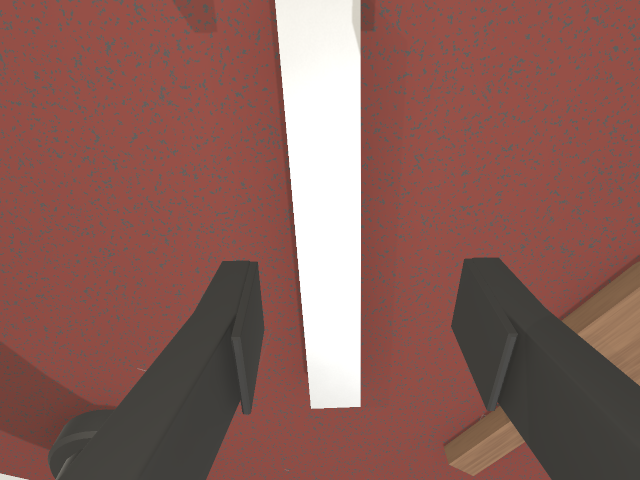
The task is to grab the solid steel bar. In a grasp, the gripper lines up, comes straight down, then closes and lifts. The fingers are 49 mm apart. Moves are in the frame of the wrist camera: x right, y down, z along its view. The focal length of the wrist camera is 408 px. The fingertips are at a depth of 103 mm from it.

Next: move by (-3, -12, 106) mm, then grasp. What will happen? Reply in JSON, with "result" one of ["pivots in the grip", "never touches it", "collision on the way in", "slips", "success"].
{"result": "success"}
